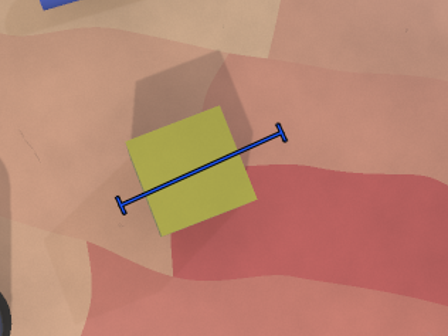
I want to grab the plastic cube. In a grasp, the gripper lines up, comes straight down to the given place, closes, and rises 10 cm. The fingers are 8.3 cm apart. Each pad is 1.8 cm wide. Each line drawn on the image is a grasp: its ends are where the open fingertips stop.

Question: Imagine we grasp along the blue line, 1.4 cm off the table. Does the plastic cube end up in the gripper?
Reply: Yes.
